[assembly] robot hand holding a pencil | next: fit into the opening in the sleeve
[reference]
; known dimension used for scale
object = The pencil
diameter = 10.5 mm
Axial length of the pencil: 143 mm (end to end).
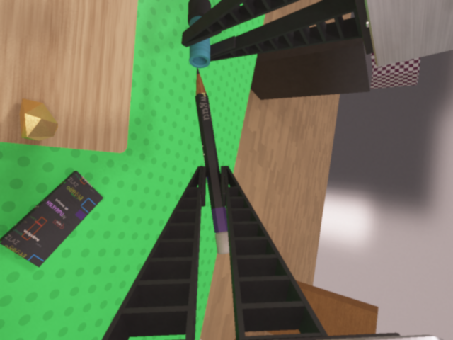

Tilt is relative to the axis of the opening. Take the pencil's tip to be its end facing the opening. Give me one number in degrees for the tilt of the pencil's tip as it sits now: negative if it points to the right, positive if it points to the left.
+7.6°
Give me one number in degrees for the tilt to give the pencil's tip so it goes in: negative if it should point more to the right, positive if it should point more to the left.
-7.6°
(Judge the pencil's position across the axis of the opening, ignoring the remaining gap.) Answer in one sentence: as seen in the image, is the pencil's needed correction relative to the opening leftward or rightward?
Its needed correction is rightward.
